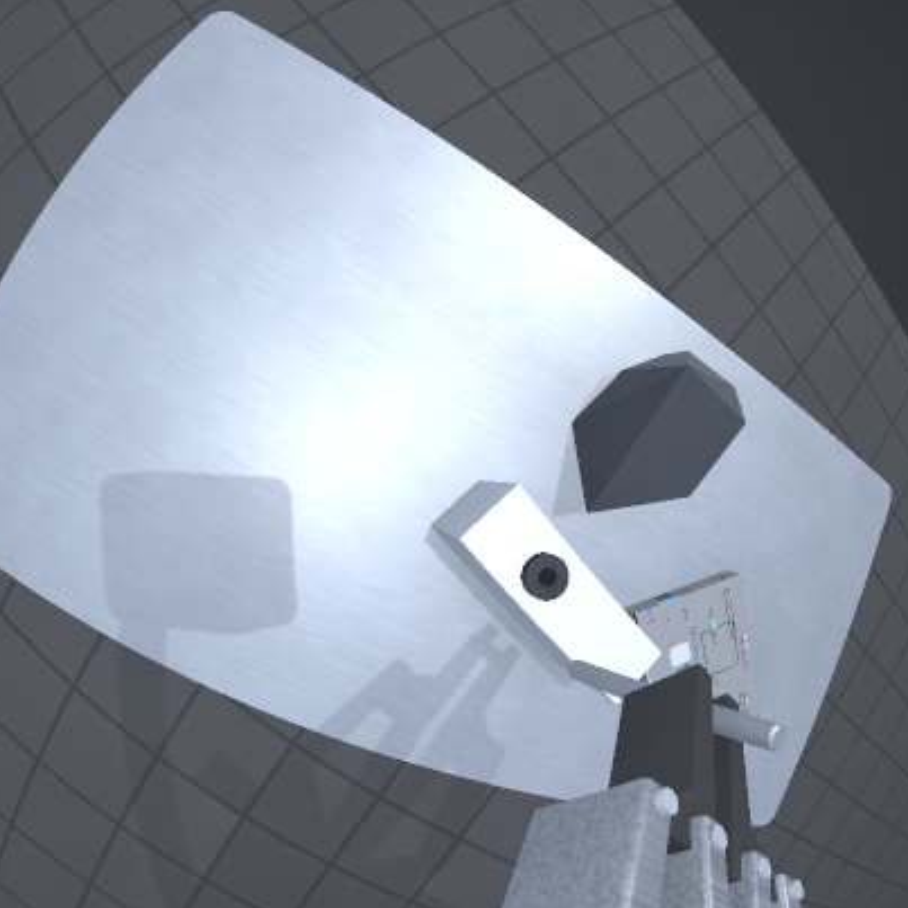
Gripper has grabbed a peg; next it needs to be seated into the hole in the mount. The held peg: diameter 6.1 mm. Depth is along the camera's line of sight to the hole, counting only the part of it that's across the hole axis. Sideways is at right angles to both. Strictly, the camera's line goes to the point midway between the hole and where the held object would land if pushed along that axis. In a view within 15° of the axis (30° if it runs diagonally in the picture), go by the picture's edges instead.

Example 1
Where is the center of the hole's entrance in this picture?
(547, 577)

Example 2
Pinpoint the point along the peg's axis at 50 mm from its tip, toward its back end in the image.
(695, 712)

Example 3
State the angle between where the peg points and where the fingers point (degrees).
52°

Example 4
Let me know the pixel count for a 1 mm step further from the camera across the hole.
2.6

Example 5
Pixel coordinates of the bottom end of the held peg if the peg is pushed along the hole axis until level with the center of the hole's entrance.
(524, 633)

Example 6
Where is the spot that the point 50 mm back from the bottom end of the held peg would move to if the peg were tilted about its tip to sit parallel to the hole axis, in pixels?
(671, 731)

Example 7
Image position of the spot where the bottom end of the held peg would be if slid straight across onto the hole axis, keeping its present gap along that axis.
(603, 601)

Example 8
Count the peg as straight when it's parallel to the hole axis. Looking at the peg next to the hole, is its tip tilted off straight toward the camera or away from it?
Its tip is tilted off toward the camera.

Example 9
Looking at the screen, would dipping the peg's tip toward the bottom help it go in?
No
